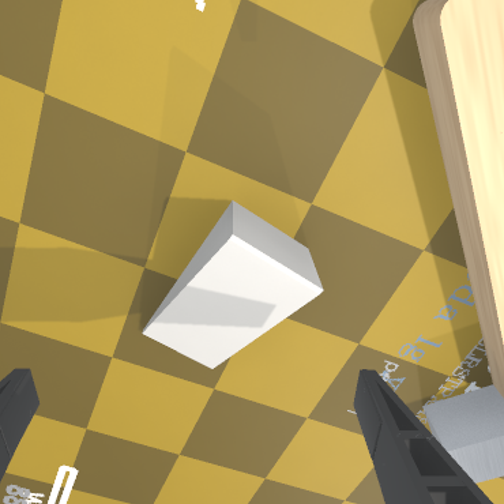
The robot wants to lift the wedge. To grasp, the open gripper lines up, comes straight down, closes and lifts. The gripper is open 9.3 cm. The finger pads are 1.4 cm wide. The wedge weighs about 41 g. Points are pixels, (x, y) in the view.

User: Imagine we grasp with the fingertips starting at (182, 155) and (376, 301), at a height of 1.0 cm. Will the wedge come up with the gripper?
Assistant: Yes
